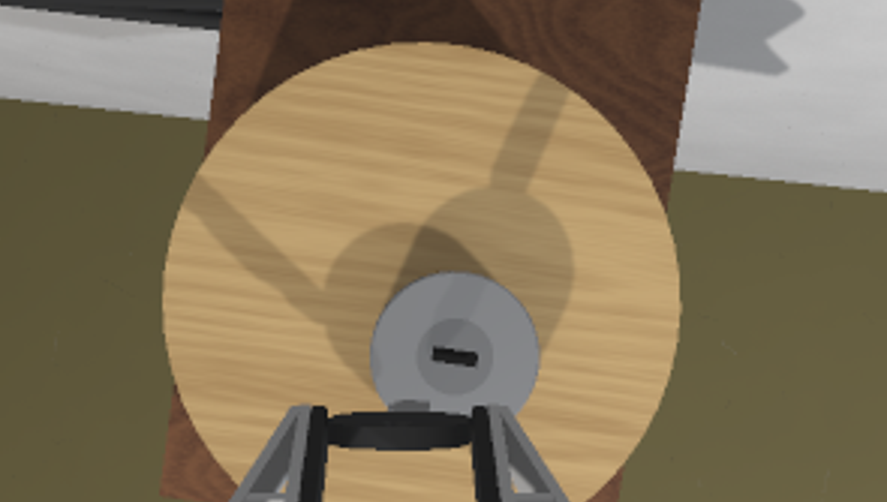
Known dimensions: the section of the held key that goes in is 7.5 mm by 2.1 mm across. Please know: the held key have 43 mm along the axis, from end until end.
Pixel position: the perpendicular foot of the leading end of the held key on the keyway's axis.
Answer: (456, 359)

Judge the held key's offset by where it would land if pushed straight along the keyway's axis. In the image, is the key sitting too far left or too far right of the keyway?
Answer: Left

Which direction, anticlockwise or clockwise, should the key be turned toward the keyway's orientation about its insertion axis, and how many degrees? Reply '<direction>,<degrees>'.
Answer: clockwise,8

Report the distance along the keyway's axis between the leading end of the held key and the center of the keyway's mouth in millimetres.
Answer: Unclear when looking along the axis: roughly 2 to 21 mm. A side view would help.

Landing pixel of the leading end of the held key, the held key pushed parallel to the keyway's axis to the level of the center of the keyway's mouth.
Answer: (408, 403)

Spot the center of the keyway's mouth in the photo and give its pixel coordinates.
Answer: (455, 357)

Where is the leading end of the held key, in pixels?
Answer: (408, 406)

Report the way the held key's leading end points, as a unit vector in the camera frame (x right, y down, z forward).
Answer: [0.05, -0.06, 1.00]

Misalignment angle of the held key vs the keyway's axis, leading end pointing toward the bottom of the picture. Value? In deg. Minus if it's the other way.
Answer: +1

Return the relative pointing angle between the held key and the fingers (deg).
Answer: 26 deg

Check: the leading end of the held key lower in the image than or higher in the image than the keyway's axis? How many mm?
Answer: Lower, 8.1 mm

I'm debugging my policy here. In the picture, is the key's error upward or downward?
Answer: Downward

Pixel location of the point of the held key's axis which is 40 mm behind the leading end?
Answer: (396, 435)
